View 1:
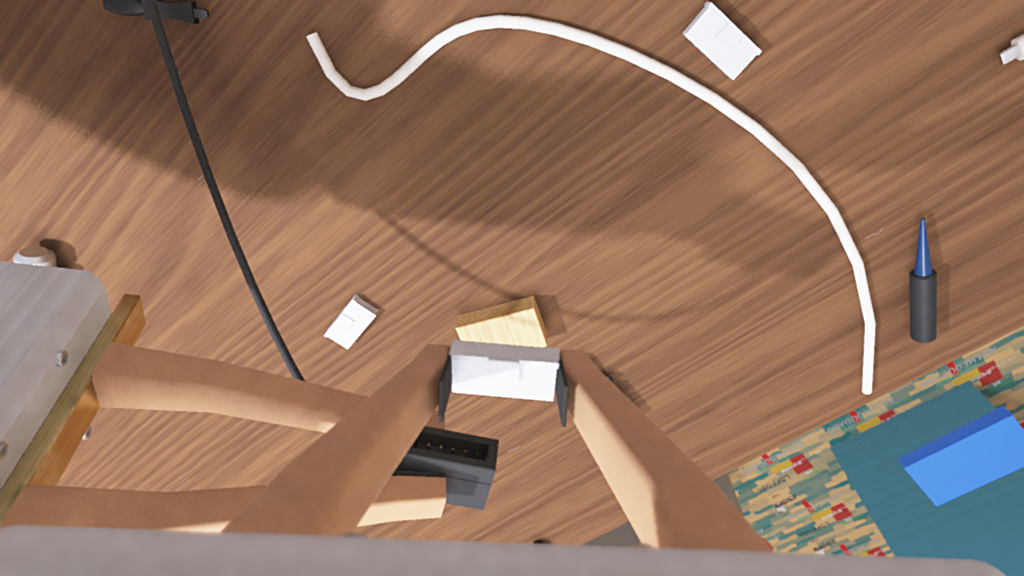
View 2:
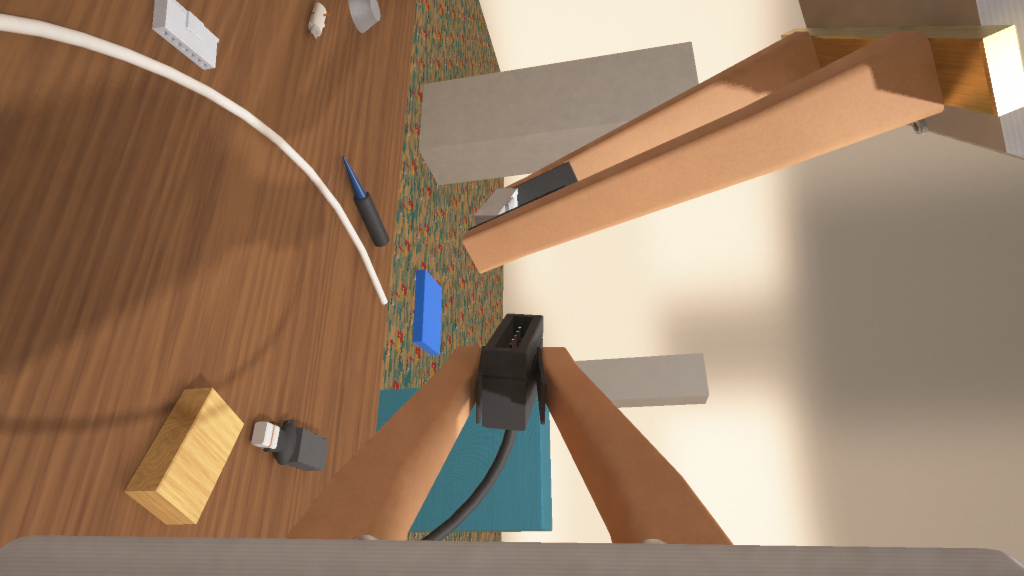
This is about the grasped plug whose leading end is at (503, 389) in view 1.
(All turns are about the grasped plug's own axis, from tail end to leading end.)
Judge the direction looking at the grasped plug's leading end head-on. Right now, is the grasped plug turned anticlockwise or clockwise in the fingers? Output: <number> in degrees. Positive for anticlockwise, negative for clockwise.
+4
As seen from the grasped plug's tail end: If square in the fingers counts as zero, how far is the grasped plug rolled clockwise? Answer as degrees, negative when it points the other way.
+4
